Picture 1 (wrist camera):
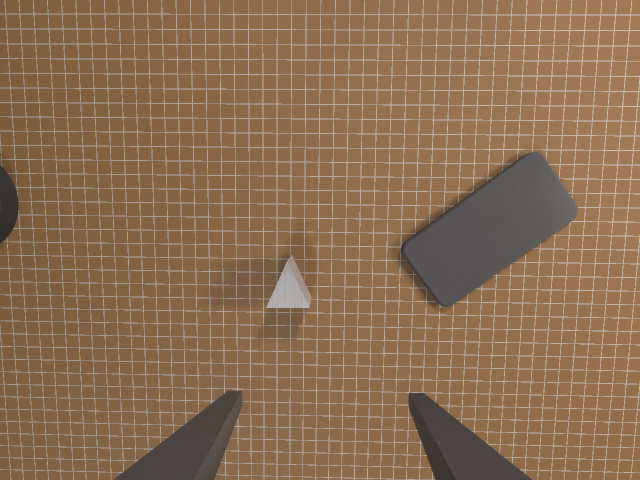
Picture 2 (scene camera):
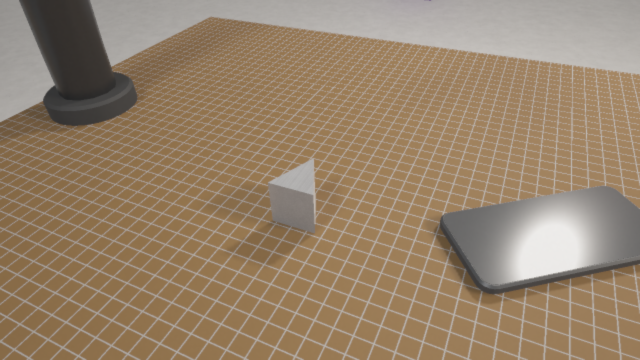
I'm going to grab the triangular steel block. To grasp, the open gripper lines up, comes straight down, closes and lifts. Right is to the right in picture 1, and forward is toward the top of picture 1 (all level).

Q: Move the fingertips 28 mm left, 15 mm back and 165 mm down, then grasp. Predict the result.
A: The fingers miss it, and close on air.

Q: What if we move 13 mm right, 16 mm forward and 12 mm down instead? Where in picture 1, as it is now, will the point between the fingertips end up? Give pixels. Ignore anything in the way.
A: (357, 344)

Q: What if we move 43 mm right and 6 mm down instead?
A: (434, 390)
